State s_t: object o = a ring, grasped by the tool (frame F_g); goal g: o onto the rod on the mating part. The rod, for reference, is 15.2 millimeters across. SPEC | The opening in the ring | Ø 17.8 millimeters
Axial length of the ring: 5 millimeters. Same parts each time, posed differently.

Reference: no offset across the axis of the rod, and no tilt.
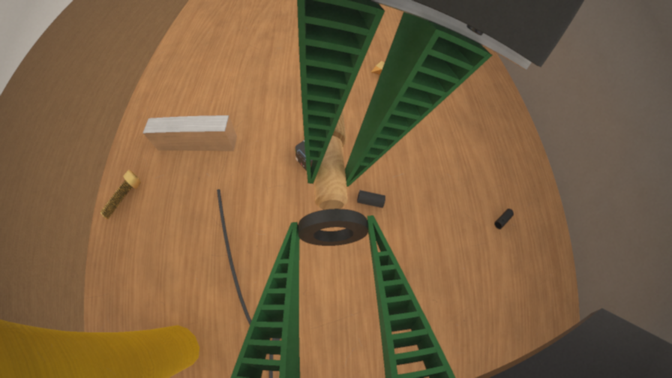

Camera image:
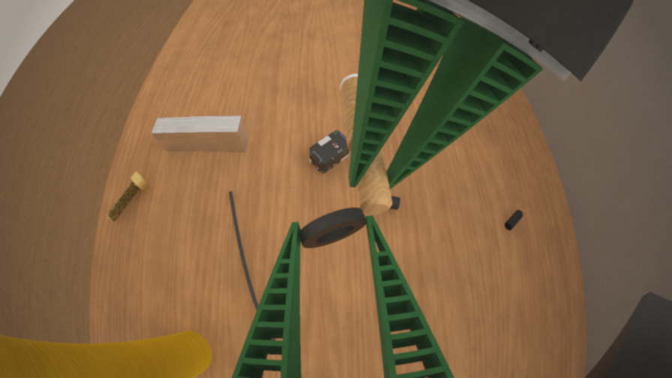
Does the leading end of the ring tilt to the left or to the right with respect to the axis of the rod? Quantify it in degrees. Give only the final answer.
Left, 17 deg
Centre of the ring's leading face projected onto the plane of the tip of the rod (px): (330, 213)

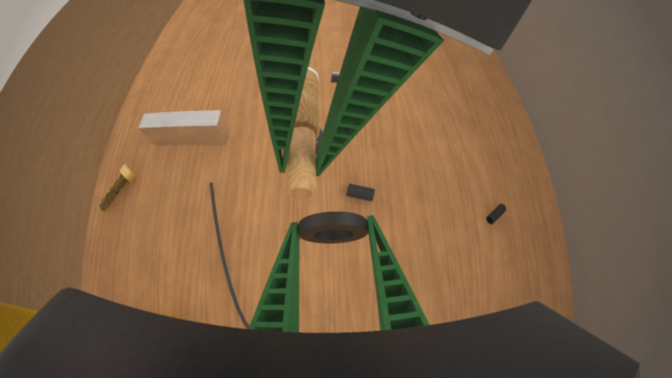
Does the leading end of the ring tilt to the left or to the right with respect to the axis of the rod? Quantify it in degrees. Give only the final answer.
Right, 1 deg
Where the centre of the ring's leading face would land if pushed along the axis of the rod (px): (331, 191)

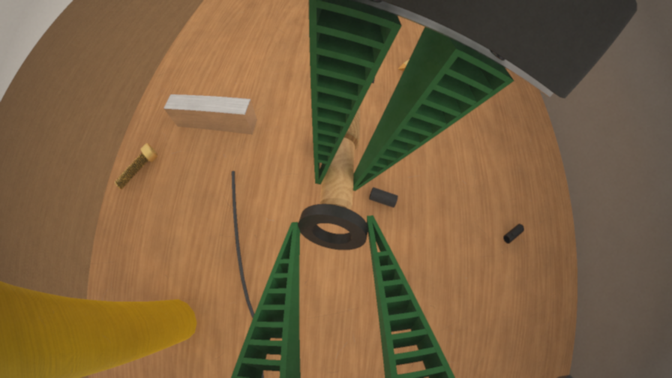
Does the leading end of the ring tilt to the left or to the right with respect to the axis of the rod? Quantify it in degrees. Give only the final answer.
Right, 8 deg
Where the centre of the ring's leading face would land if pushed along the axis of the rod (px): (335, 207)

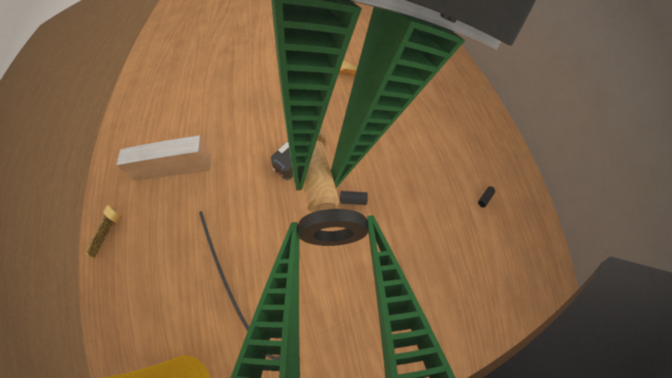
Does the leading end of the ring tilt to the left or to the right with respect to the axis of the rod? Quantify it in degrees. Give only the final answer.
Right, 10 deg
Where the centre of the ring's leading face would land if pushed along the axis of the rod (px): (328, 207)

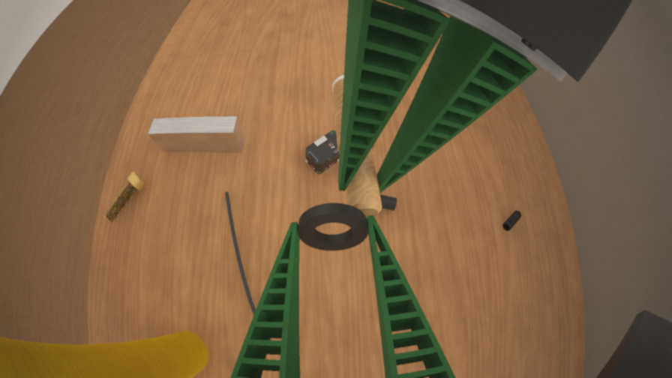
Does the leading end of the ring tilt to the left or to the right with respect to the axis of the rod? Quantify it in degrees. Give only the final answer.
Right, 1 deg
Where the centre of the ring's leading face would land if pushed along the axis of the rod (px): (332, 217)

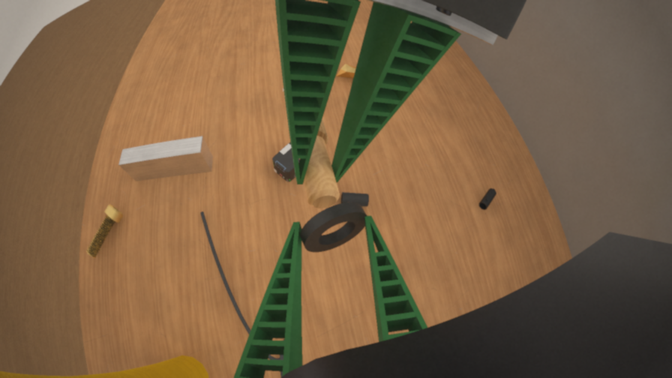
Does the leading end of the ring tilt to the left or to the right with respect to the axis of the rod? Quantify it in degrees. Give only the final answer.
Left, 12 deg
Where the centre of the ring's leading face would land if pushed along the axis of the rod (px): (326, 202)

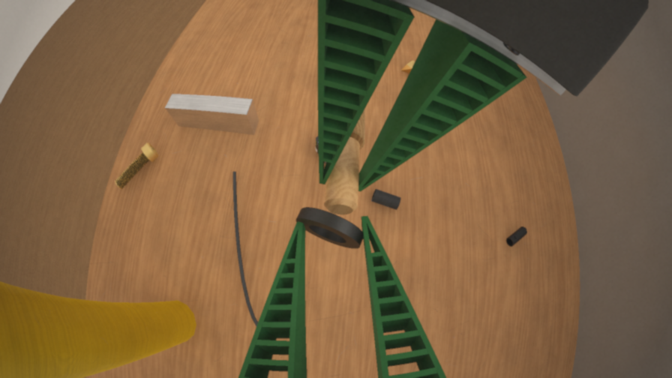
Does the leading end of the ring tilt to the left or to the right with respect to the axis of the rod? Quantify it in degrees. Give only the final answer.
Right, 18 deg
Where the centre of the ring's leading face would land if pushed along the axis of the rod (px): (333, 210)
